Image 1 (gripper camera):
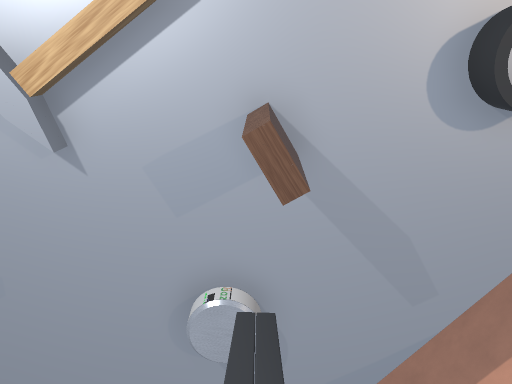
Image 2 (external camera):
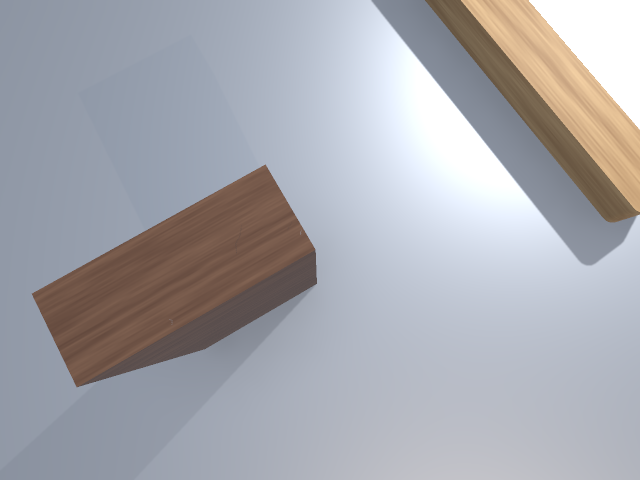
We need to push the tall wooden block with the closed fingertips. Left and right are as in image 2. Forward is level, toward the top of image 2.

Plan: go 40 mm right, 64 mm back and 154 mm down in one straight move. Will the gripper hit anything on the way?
No.
